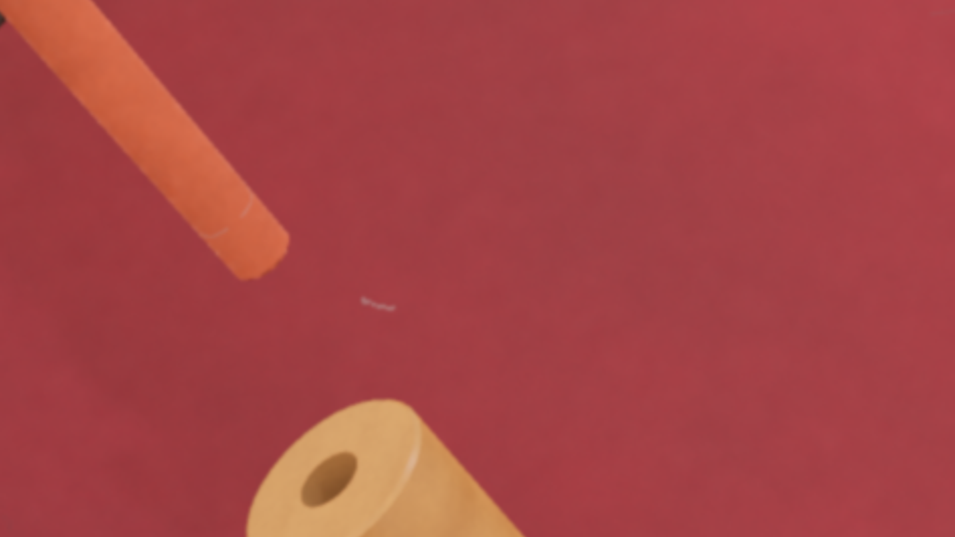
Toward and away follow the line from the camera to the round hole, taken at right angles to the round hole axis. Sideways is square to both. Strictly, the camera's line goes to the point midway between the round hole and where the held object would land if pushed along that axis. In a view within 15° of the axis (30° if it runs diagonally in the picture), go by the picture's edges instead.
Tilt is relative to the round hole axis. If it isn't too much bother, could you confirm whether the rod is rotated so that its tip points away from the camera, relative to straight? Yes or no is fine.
Yes
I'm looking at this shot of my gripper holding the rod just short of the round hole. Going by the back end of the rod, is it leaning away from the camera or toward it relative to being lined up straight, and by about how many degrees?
Toward the camera, 3.7°
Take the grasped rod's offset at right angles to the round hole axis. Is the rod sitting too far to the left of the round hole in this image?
No
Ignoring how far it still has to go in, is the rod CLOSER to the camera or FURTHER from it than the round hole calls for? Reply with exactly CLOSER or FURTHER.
FURTHER
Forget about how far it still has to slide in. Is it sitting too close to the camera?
No
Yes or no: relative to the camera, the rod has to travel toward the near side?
Yes
